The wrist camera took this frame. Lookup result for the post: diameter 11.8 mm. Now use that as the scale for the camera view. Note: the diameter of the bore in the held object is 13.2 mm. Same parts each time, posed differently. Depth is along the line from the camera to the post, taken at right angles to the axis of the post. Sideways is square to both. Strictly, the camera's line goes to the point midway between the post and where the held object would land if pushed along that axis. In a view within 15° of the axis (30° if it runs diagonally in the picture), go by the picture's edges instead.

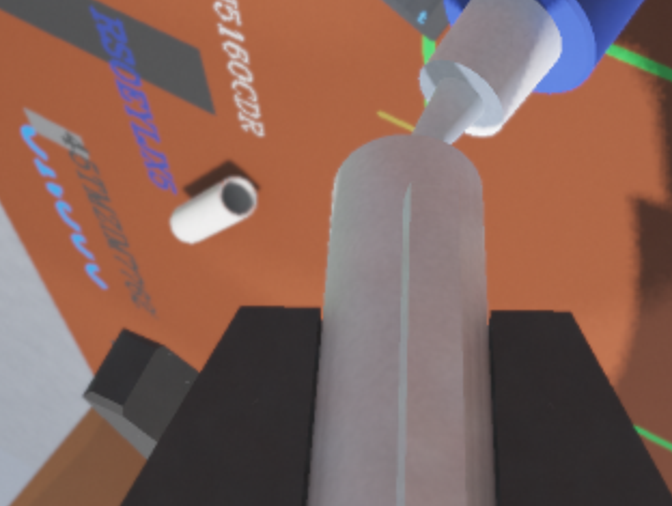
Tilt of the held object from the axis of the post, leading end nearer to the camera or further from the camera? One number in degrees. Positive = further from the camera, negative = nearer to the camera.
+26
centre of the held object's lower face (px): (407, 191)
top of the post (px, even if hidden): (422, 147)
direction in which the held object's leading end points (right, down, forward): [0.02, -0.73, 0.68]
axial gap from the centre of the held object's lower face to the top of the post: 5.5 mm

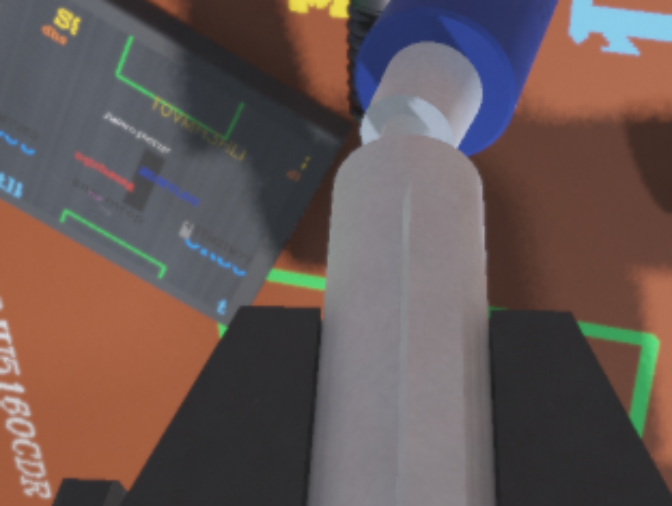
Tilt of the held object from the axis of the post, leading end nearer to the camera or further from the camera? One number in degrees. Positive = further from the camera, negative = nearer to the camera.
-2
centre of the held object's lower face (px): (407, 191)
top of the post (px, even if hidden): (387, 175)
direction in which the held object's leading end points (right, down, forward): [0.02, -0.73, 0.68]
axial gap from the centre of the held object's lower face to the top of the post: 2.2 mm

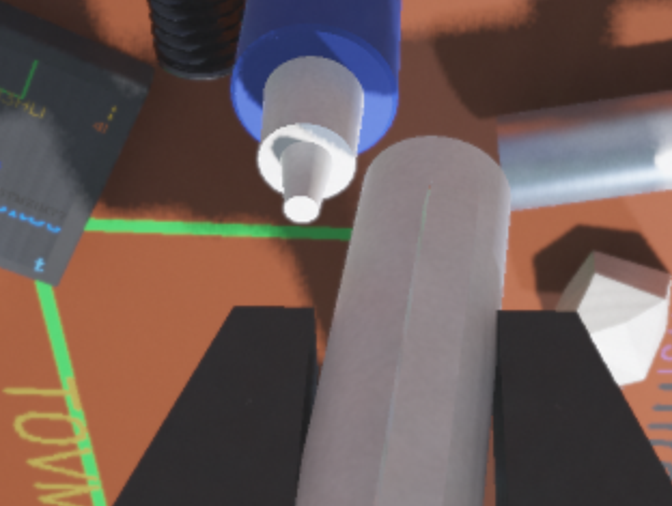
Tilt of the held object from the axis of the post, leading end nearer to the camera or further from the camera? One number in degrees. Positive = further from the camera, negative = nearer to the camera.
0
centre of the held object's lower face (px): (437, 194)
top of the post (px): (301, 209)
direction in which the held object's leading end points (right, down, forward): [0.12, -0.72, 0.68]
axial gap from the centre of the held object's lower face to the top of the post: 0.9 mm

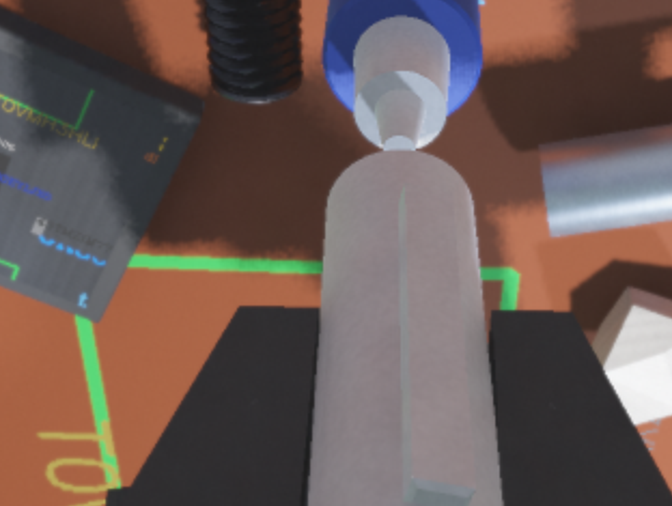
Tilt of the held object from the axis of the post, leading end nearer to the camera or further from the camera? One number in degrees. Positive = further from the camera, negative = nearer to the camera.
+2
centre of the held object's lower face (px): (400, 211)
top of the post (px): (399, 149)
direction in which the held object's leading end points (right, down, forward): [-0.01, -0.64, 0.77]
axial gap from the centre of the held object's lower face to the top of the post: 9.2 mm

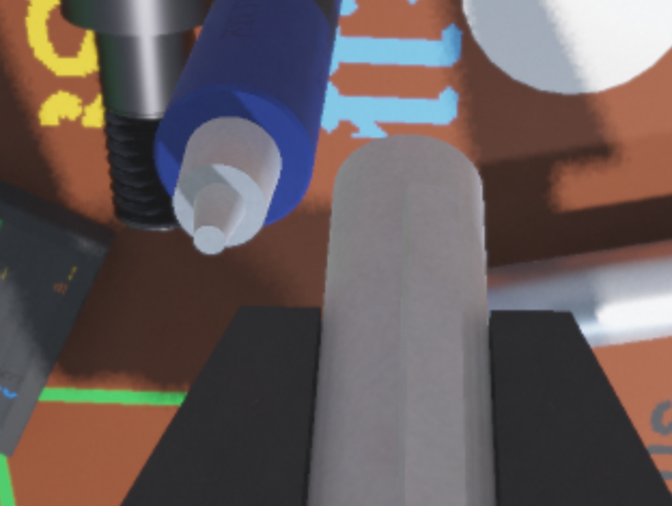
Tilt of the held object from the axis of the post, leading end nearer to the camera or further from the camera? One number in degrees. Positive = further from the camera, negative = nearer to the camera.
-13
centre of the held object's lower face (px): (407, 191)
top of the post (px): (209, 240)
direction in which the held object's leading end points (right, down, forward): [0.02, -0.73, 0.68]
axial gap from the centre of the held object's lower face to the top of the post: 2.9 mm

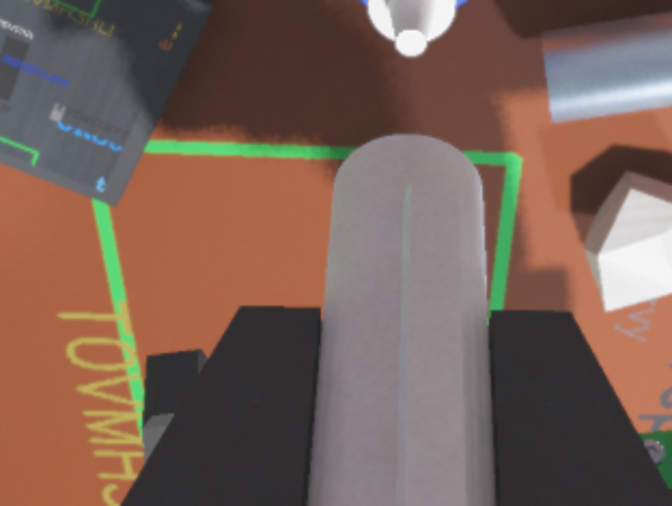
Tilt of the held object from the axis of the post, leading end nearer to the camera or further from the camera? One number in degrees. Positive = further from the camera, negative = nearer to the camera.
0
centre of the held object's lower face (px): (407, 191)
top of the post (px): (411, 42)
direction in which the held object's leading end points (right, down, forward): [0.02, -0.73, 0.68]
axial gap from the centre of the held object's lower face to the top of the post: 27.3 mm

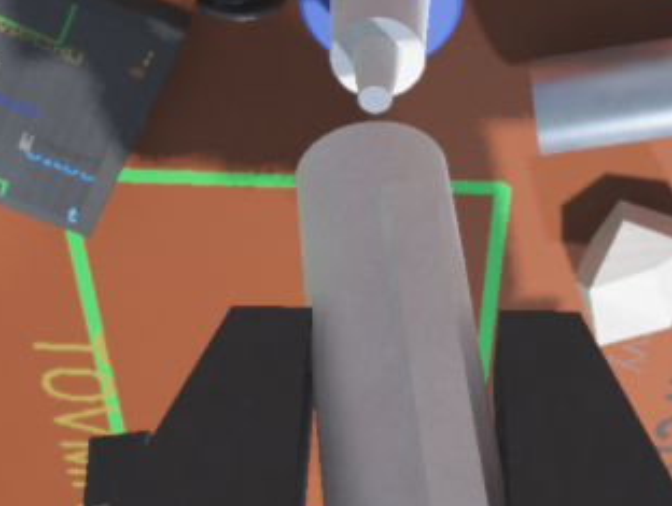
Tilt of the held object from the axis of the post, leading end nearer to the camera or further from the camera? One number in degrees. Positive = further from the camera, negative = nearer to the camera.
-7
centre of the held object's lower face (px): (371, 174)
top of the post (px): (375, 99)
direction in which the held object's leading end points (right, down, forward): [-0.11, -0.81, 0.57]
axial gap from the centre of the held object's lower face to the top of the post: 12.6 mm
